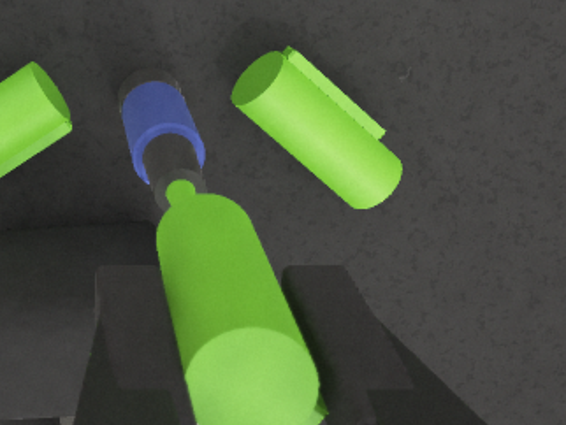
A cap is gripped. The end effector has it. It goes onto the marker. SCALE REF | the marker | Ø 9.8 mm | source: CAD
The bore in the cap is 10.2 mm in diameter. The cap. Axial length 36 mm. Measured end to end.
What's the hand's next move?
Tilt the cap's back end 6° farther from the camera, pivoting on its leading end. Shift the cap 1.2 mm left and 2.4 mm farther from the camera. Then slide it straight on.

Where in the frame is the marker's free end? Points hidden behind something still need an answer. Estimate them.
[189, 219]

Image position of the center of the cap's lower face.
[204, 238]

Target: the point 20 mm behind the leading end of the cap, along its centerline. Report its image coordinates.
[227, 310]

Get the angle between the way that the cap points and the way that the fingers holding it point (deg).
6

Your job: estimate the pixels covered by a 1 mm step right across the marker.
6.4

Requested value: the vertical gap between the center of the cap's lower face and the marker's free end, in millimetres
10.0

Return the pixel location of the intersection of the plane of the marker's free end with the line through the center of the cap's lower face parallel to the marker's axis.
[193, 204]
